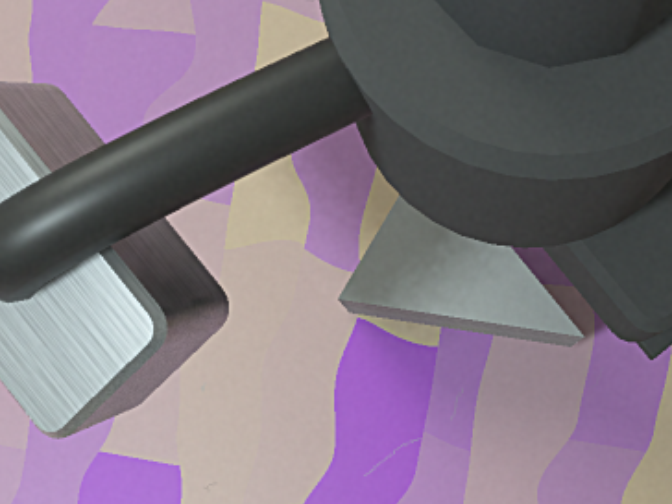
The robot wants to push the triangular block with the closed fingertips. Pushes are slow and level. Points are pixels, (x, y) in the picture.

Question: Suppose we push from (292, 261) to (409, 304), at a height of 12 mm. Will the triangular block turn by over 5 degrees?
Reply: Yes.
